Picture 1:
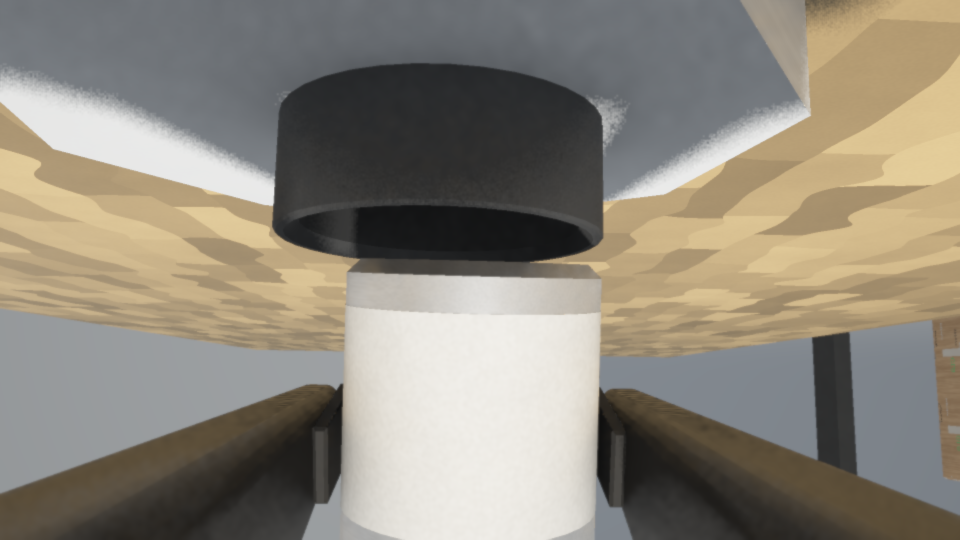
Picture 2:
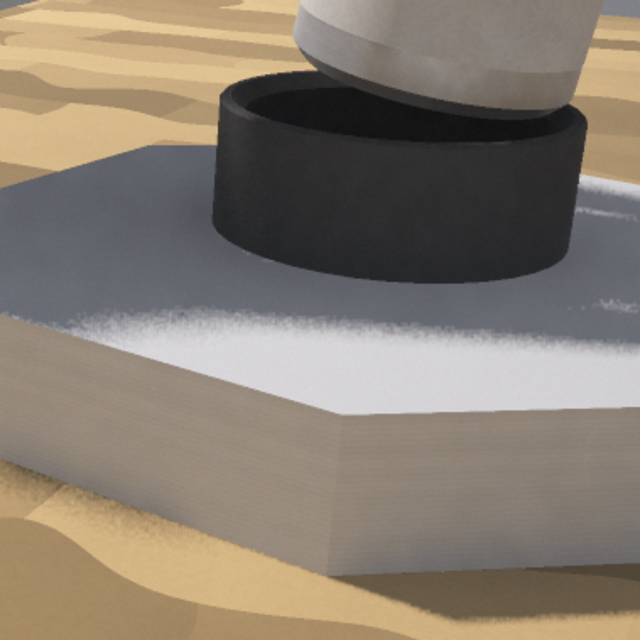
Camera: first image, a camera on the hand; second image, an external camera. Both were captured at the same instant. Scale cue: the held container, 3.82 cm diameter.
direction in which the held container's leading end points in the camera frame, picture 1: [0.03, -1.00, 0.00]
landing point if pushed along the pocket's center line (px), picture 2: x=425, y=98

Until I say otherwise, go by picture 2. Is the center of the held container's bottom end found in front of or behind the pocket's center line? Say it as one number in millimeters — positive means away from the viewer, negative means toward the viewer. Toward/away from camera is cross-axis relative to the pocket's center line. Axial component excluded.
4.7

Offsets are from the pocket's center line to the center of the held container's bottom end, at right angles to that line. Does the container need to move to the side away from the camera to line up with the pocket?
No

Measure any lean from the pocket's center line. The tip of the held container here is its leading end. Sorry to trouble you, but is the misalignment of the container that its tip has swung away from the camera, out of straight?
Yes
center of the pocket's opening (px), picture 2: x=400, y=103
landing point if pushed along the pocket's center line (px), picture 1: x=474, y=243
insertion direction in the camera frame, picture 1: [0.02, -0.99, 0.15]
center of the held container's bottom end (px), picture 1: x=474, y=261
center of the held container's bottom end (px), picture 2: x=427, y=77
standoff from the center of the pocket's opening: 2.8 mm
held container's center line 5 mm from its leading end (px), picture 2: x=437, y=41
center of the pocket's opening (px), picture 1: x=439, y=240
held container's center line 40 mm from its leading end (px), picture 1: x=467, y=525
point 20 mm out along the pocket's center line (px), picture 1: x=436, y=375

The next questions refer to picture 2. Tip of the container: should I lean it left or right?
Right.

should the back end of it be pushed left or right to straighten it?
left

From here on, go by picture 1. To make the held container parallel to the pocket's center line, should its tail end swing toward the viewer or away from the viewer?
toward
